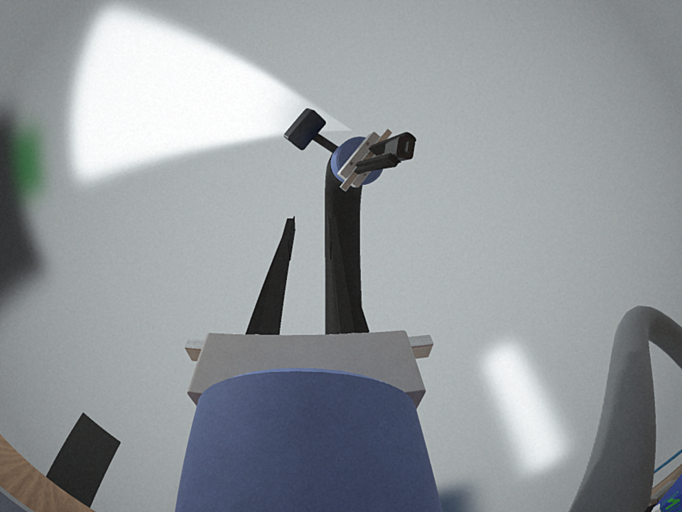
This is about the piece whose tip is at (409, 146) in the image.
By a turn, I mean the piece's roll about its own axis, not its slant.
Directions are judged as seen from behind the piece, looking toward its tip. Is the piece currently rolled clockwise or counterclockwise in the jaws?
clockwise
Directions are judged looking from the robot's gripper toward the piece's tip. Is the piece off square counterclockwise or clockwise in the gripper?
clockwise
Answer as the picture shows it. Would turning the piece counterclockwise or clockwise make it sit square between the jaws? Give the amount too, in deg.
29° clockwise
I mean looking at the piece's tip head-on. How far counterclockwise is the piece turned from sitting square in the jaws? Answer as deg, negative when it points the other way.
+29
